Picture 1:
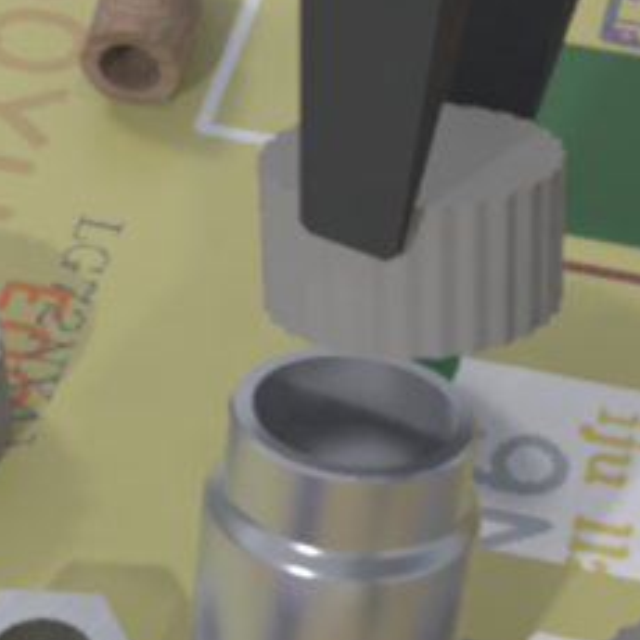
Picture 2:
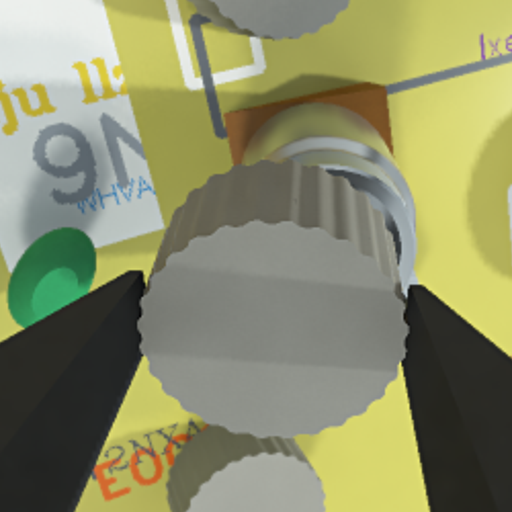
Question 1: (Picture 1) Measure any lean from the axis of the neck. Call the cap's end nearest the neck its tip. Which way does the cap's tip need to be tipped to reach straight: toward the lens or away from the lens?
Away from the lens, by 5.2°.
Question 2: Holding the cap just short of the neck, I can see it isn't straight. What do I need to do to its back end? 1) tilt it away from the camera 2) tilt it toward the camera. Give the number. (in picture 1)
2
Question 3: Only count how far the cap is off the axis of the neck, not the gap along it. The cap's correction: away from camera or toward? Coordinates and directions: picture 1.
Toward the camera.
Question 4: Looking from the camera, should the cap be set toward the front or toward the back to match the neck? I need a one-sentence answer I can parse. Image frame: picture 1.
It should be set toward the front.
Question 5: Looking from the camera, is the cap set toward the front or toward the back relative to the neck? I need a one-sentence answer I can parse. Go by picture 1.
It is set toward the back.
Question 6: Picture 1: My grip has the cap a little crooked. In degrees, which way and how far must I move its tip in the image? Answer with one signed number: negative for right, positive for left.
8.1°
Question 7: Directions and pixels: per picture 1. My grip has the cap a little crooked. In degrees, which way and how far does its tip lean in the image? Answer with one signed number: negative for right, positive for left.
-8.1°
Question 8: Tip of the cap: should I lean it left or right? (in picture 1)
Left.
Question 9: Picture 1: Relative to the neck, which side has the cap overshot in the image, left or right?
Right
